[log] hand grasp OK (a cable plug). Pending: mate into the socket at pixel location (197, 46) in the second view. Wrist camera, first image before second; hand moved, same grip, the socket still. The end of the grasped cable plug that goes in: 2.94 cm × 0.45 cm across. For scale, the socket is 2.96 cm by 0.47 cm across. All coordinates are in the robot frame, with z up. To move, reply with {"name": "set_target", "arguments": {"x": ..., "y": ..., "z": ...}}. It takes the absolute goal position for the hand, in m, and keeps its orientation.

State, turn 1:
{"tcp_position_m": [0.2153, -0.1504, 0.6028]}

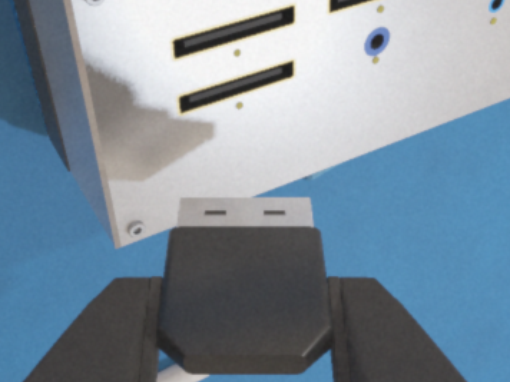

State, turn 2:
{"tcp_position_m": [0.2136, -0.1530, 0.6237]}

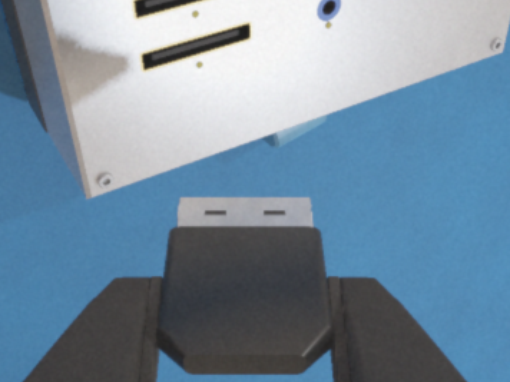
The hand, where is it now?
[0.2136, -0.1530, 0.6237]
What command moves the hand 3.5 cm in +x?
{"name": "set_target", "arguments": {"x": 0.2486, "y": -0.1530, "z": 0.6237}}
